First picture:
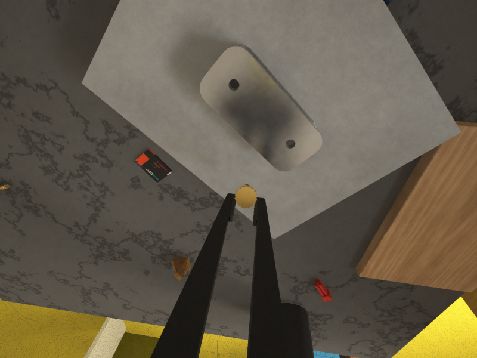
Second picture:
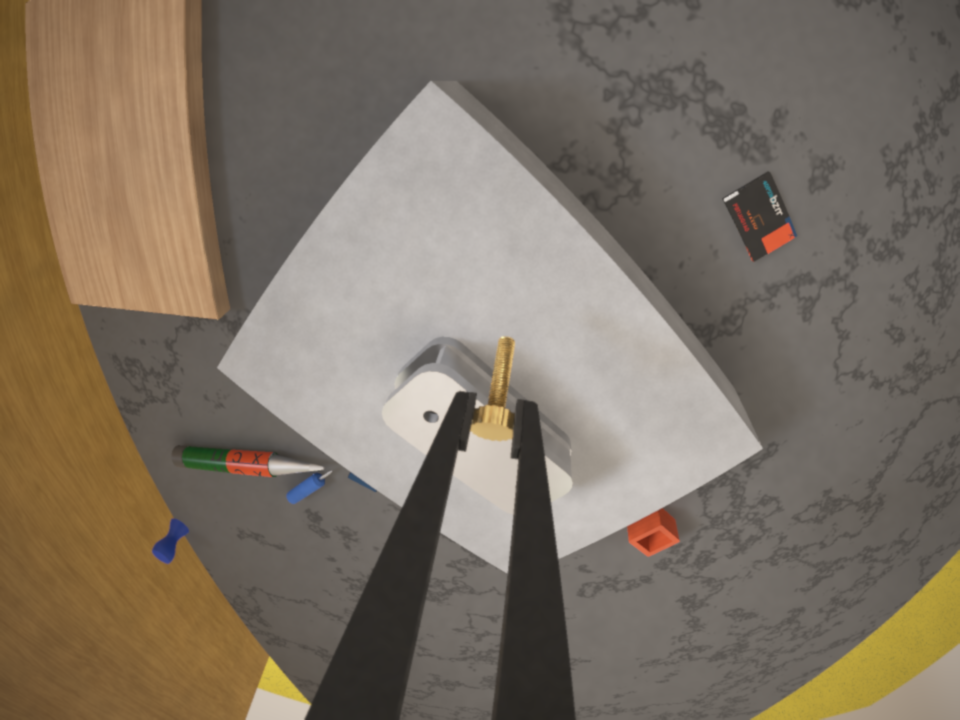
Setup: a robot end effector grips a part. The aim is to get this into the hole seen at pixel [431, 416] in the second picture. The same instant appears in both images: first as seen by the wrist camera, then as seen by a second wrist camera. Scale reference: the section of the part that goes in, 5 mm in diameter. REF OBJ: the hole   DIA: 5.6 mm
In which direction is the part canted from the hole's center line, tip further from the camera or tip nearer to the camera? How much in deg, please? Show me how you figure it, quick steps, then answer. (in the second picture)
If it were straight, the part would be seen about 31° from end-on
It's seen about 56° from end-on
Its tail end leans 56 - 31 = 25° further from the camera, so its tip points nearer to the camera
=> Nearer, 25°
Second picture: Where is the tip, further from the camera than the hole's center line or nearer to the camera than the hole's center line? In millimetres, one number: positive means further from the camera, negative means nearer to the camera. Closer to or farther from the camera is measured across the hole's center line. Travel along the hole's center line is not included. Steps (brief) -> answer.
The second picture: tip at (507, 340), hole at (431, 416)
The first picture: tip at (246, 187), hole at (290, 144)
Let g be the gap along the axis, d the offset away from the second picture's camera, and s the offset to the right in the second picture
s ≈ 17.4 mm
In the second picture it looks -27.4 mm out along the axis: 0.67 g + 0.74 d - 0.06 s = -27.4
In the first picture it looks 21.9 mm out along the axis: 0.42 g - 0.8 d - 0.44 s = 21.9
Solving: g = 0.9 mm, d = -36.5 mm
=> -36.5
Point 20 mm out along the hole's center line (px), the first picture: (293, 160)
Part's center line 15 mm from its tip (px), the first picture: (246, 192)
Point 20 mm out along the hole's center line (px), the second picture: (418, 458)
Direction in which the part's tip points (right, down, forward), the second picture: [0.16, -0.84, 0.52]
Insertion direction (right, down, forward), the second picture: [0.12, -0.54, 0.83]
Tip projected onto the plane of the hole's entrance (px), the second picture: (507, 338)
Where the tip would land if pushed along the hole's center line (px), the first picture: (246, 186)
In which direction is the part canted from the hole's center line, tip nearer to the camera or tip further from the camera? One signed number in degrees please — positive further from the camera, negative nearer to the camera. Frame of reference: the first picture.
25
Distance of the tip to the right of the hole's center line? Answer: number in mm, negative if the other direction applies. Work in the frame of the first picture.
-26.3
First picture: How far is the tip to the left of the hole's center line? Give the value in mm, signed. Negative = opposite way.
26.3
